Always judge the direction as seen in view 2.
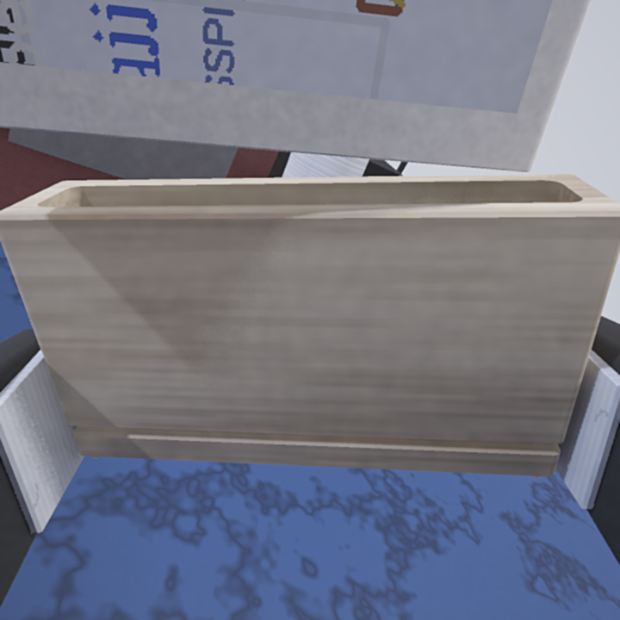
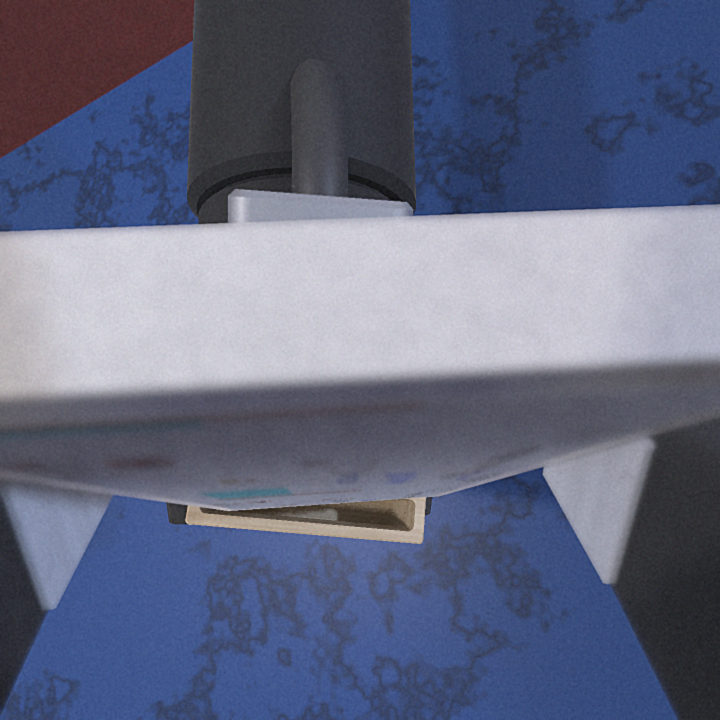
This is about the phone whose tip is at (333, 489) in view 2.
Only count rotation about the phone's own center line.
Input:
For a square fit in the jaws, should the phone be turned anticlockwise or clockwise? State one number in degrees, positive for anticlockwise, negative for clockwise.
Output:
-2
